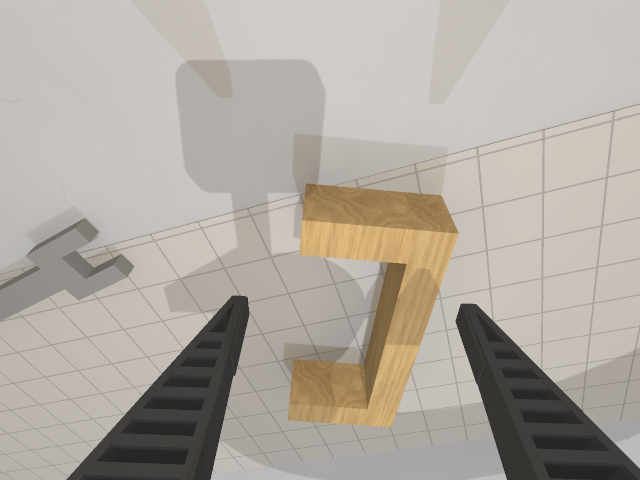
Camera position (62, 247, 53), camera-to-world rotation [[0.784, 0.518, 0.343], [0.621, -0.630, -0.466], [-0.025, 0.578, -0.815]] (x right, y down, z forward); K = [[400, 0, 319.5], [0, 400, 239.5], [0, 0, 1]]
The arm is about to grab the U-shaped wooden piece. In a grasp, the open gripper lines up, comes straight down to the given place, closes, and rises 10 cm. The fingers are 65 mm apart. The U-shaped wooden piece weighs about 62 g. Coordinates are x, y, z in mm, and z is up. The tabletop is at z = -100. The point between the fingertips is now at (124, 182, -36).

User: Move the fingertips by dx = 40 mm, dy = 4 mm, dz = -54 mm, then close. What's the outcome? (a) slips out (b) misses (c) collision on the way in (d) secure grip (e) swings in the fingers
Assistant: d
